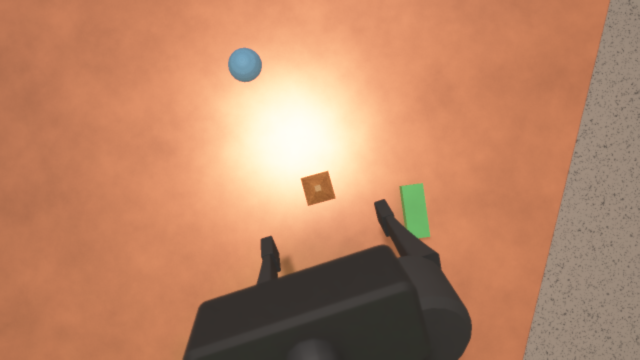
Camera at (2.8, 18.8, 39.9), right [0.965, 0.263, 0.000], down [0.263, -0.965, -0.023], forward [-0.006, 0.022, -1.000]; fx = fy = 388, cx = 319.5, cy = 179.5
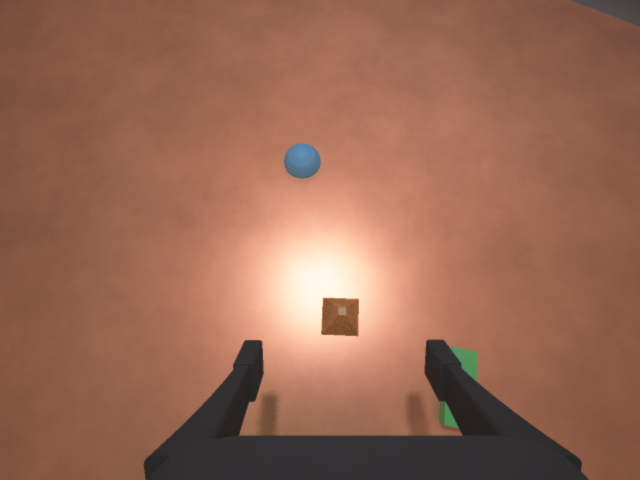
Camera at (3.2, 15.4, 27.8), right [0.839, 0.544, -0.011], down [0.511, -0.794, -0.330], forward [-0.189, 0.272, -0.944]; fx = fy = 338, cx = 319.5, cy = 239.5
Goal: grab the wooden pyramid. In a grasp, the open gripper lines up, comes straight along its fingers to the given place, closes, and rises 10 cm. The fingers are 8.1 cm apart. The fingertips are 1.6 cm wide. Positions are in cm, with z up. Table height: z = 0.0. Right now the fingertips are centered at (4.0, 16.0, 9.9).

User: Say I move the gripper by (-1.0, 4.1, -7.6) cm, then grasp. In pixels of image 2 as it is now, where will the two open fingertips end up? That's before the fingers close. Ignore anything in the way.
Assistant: (301, 302) and (408, 301)

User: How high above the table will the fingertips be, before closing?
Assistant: 2.3 cm

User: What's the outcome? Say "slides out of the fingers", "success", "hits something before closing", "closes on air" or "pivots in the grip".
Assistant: success
